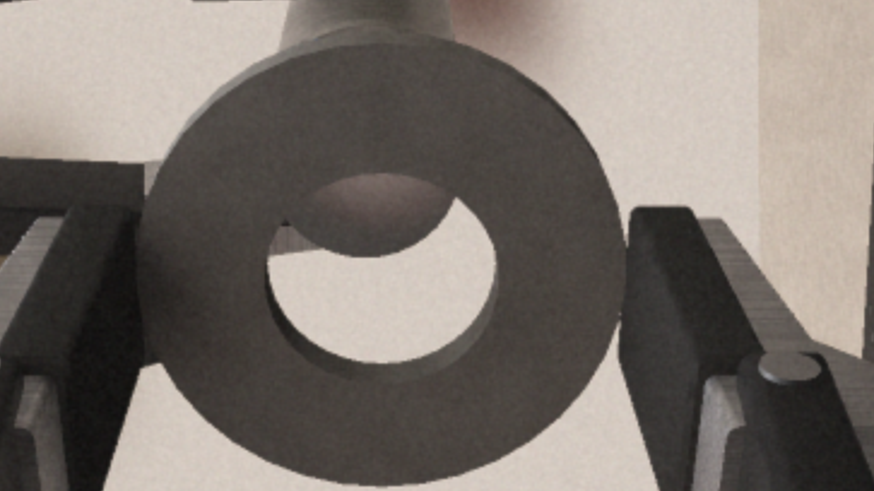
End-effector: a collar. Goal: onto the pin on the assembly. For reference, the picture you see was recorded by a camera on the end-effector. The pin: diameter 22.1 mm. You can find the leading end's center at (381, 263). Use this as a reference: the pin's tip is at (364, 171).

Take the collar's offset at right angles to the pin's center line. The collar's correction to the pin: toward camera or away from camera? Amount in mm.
Toward camera, 2.7 mm.
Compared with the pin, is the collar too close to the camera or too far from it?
Too far
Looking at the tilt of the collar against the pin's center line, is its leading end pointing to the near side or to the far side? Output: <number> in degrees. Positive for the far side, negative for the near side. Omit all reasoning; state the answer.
0
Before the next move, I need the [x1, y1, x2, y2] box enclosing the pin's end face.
[269, 79, 459, 257]
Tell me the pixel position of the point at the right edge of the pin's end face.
(460, 172)
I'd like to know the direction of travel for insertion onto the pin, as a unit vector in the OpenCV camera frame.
[-0.02, -0.46, 0.89]
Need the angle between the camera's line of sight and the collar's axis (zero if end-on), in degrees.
25
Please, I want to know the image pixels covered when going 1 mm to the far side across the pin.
8.1
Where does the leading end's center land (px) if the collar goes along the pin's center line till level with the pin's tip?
(381, 192)
